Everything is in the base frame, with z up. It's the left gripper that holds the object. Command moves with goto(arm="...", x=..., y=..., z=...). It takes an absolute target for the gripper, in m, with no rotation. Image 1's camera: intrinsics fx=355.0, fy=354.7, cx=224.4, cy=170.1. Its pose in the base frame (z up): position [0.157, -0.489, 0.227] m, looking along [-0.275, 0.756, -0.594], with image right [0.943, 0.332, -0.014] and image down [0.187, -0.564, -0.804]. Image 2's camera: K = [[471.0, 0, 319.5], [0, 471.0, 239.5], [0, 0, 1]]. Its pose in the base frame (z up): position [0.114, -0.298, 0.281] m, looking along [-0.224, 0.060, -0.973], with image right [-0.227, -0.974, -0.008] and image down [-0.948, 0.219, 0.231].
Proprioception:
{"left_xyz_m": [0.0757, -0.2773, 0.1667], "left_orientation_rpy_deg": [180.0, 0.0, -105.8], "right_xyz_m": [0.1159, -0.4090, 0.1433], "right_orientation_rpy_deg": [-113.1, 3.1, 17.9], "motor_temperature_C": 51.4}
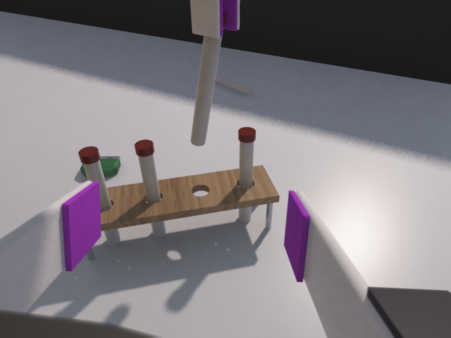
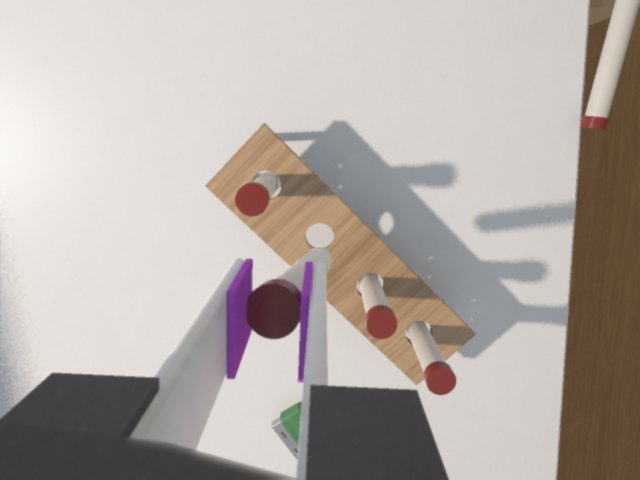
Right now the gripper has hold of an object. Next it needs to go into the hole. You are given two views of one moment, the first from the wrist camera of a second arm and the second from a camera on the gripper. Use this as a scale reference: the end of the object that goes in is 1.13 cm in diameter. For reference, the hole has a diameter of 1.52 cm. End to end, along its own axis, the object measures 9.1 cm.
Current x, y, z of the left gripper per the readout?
[0.0757, -0.2773, 0.1667]

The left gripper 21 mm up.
goto(arm="left", x=0.0757, y=-0.2773, z=0.1877)
